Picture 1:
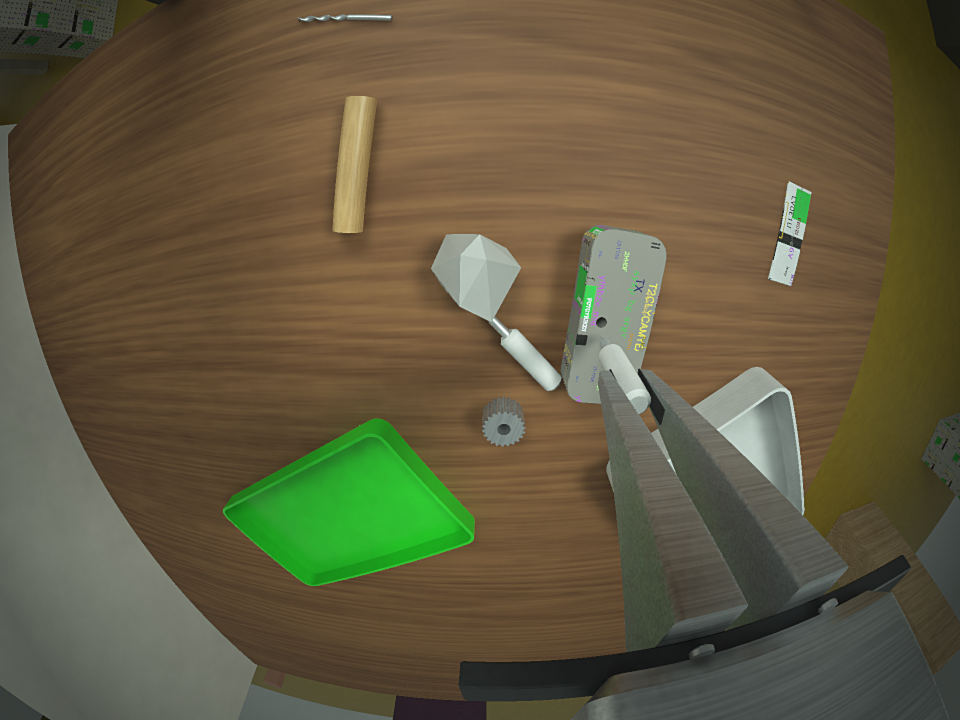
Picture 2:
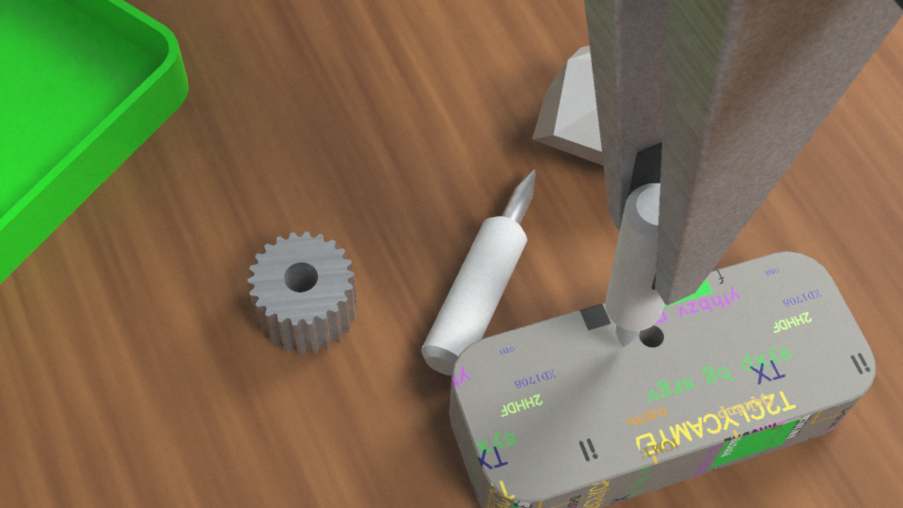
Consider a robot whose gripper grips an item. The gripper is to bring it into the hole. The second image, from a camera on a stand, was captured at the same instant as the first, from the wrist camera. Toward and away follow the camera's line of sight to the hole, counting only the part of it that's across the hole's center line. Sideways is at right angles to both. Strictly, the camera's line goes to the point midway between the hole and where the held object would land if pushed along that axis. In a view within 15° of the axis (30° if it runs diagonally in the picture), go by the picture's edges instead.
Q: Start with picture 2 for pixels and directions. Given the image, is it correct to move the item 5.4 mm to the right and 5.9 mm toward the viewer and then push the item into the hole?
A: No. That move goes the wrong way. Swing the item's rear end 2° to the right, pivoting on its tip. Move the item 5.4 mm to the right and 5.9 mm away from the viewer. Then guide it straight in.
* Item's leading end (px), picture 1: (600, 337)
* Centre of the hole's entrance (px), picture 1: (601, 322)
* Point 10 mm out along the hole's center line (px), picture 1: (606, 329)
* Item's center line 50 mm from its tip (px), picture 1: (627, 386)
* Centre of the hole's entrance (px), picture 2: (651, 336)
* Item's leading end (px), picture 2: (623, 345)
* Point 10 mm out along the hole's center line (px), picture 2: (658, 317)
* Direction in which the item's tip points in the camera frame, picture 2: [0.02, 0.48, 0.88]
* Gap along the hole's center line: 1.4 mm
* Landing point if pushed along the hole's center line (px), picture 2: (622, 348)
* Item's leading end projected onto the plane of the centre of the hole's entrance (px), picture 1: (600, 336)
